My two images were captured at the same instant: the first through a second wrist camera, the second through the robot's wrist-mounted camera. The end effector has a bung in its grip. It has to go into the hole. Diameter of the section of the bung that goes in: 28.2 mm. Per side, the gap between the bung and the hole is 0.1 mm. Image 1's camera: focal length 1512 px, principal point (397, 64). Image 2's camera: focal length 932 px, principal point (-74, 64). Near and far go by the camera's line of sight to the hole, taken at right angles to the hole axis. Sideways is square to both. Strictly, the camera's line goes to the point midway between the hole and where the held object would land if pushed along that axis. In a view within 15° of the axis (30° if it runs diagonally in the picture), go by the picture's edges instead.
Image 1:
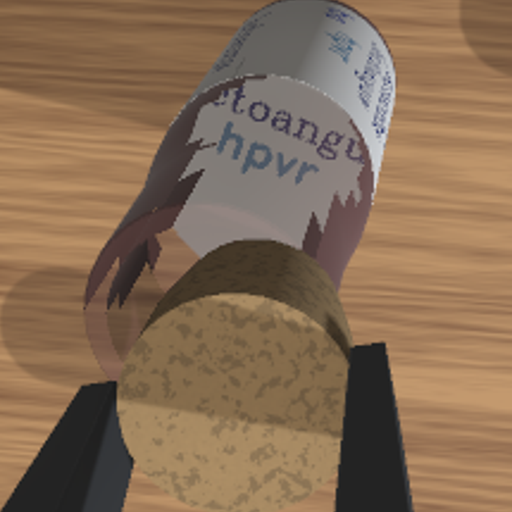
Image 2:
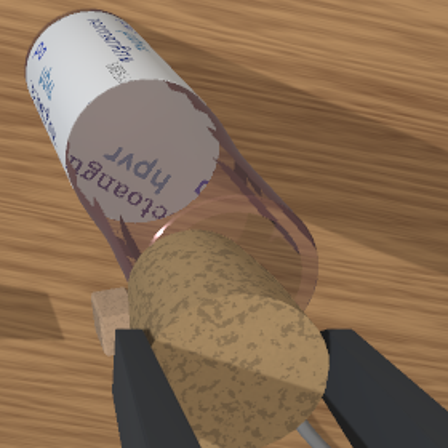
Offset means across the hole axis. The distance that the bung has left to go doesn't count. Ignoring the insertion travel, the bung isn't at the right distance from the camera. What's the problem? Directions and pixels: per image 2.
It's too close to the camera.

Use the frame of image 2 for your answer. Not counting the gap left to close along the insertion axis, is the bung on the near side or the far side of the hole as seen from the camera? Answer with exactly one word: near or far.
near

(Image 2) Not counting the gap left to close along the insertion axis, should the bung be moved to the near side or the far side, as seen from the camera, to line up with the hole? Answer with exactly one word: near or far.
far

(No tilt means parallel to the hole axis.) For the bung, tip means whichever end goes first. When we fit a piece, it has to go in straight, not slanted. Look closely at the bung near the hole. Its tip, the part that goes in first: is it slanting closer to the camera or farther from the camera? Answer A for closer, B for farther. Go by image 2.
B

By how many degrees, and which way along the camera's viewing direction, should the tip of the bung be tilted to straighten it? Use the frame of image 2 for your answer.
2° toward the camera

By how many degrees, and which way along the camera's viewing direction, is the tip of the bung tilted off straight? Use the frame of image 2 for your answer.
2° away from the camera

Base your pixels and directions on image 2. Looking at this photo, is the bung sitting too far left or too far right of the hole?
It's sitting too far left.

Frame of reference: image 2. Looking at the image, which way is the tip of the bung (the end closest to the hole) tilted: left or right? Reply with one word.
right
